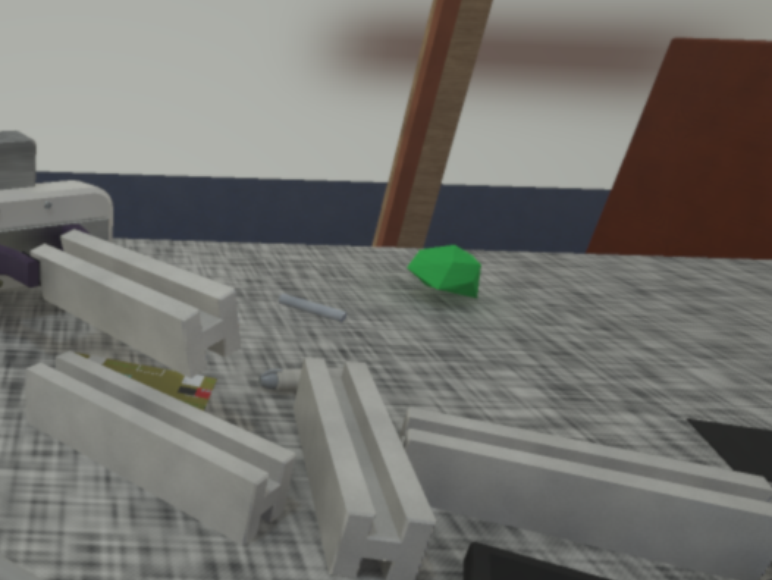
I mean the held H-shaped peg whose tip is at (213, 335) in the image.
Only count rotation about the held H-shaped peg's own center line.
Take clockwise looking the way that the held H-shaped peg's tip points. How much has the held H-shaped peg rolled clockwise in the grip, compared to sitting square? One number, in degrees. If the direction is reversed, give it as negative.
16
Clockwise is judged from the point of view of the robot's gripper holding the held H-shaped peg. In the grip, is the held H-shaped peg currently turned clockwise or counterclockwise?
clockwise
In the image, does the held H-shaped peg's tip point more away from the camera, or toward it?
toward
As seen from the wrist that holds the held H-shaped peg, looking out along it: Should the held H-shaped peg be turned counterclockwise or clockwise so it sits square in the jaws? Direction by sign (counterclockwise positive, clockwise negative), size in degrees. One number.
16
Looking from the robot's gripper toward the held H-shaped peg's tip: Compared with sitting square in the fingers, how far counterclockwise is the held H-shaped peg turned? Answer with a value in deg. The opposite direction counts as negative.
-16
